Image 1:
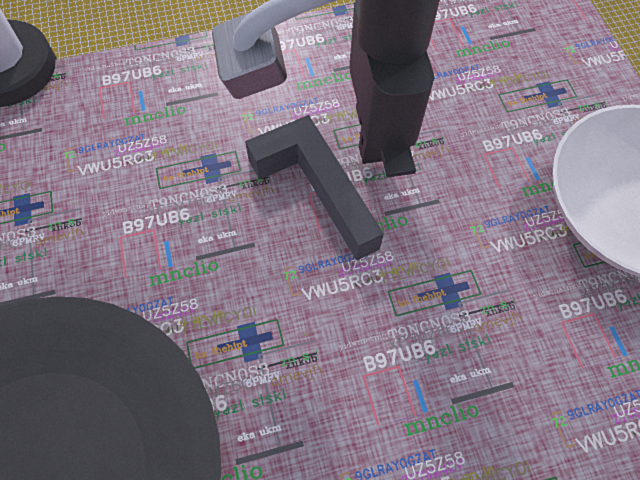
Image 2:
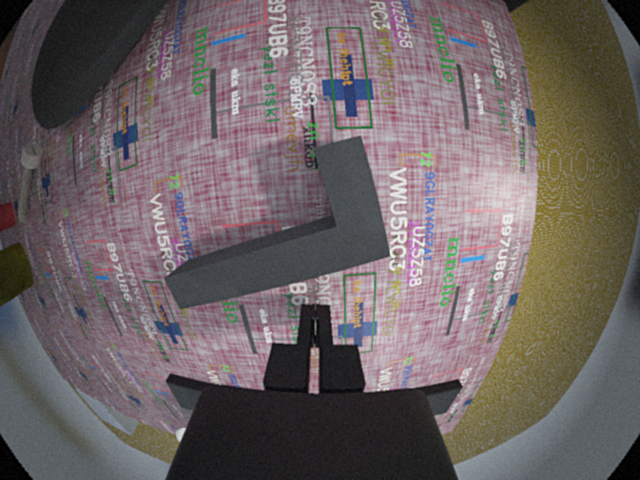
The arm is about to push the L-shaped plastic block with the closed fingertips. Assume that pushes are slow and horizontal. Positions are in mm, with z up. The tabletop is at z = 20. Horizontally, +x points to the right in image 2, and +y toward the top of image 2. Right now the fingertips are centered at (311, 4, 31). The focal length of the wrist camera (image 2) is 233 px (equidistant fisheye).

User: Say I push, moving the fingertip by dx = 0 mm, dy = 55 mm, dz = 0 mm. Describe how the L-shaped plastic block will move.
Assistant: It slides, and turns counterclockwise by about 20° (seen from above).

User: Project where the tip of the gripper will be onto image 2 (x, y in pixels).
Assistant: (313, 236)

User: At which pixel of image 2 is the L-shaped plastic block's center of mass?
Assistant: (284, 243)

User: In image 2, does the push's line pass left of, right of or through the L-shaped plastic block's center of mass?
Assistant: Right of it

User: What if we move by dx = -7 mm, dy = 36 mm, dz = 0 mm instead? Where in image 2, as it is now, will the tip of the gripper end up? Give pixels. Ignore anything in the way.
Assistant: (302, 267)

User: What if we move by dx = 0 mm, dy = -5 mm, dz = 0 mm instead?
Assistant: (315, 324)

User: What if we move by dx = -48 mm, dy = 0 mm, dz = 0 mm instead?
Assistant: (243, 315)

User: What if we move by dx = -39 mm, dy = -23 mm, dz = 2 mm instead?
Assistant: (259, 343)
